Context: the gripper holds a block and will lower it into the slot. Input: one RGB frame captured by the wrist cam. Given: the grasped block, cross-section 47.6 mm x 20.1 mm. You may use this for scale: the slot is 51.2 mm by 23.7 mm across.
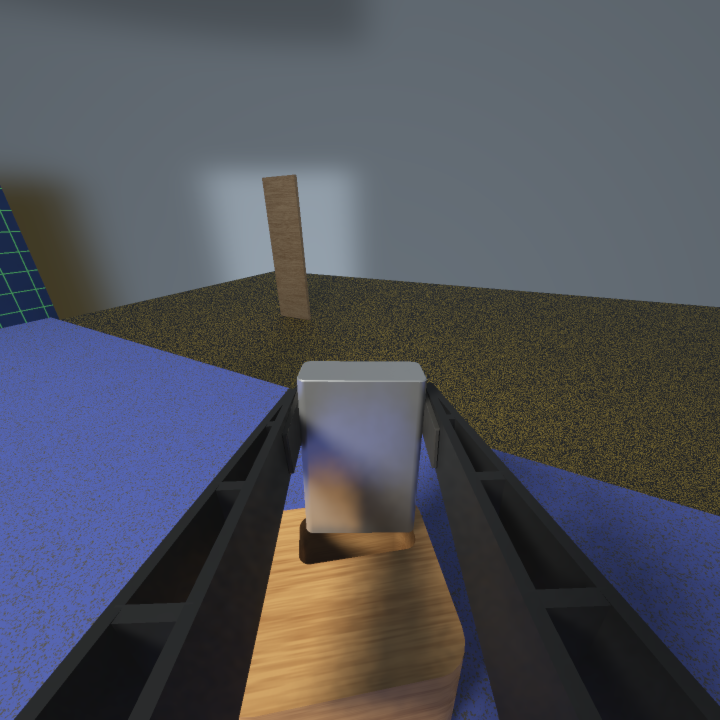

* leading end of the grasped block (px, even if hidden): (360, 515)
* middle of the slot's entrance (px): (356, 531)
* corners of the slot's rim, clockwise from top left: (300, 517), (404, 502), (418, 547), (298, 566)
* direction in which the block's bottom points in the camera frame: [-0.01, 0.93, 0.35]
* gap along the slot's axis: 4 mm
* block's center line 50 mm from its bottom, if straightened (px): (356, 426)
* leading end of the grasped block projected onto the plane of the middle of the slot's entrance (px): (360, 521)

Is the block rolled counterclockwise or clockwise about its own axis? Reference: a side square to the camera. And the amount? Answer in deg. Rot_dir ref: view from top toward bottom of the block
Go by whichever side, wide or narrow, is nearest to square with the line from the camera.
counterclockwise, 1 deg

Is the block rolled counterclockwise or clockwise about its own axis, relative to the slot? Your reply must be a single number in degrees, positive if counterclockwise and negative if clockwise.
-8

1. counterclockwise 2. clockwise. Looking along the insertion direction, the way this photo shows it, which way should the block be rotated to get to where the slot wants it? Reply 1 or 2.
1

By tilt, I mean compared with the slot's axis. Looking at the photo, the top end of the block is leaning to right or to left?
right

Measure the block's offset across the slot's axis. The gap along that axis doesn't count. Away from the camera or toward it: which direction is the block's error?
Away from the camera.

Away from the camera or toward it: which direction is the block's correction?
Toward the camera.

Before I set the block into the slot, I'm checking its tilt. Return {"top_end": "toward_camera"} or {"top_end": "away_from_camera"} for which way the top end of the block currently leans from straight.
{"top_end": "away_from_camera"}

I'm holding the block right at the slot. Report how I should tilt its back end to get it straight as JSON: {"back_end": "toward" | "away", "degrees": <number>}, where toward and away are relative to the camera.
{"back_end": "toward", "degrees": 4}
